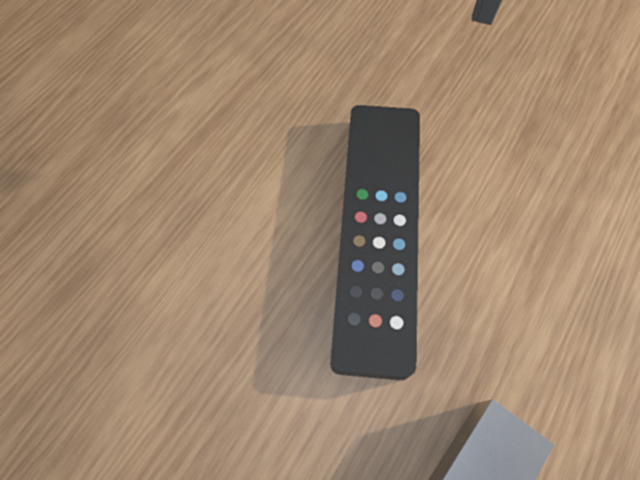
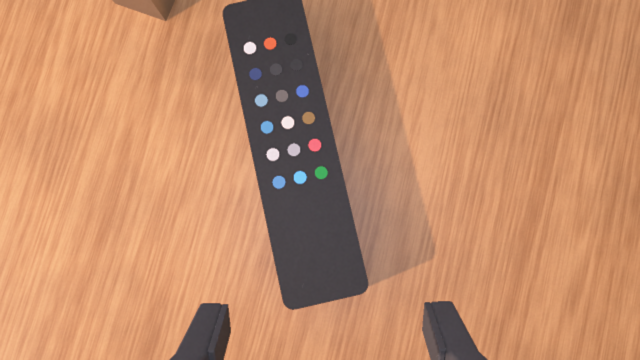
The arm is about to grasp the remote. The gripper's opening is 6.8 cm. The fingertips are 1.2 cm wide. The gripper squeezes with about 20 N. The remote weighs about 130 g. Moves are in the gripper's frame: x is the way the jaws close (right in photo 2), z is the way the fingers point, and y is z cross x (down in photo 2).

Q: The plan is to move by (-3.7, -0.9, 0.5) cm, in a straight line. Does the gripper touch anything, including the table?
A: No

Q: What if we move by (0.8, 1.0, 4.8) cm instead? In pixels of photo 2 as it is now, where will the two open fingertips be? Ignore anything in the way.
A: (267, 266) and (417, 265)

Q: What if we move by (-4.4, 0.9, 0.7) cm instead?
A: (117, 325) and (298, 323)
